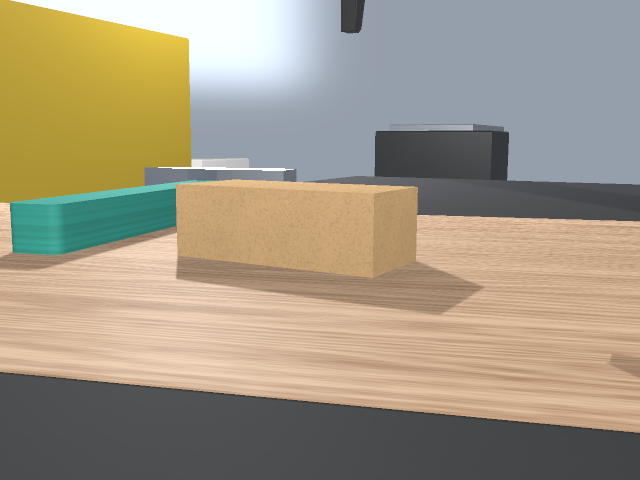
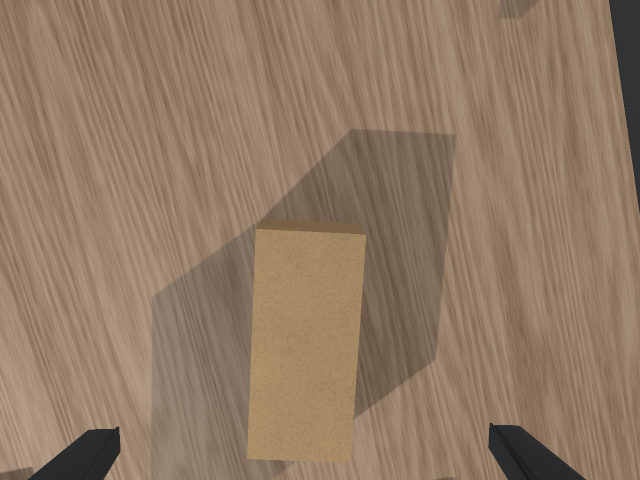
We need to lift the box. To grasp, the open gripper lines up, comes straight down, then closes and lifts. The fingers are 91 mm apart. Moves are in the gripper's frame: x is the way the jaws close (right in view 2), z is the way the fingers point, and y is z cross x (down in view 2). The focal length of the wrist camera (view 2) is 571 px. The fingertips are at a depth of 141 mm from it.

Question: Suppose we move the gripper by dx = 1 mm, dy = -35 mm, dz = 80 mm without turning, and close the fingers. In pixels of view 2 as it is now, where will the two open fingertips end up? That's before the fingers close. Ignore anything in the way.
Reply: (185, 242) and (427, 241)

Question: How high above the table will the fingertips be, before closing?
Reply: 11 mm

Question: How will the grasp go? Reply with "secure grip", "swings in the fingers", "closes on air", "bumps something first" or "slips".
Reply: secure grip
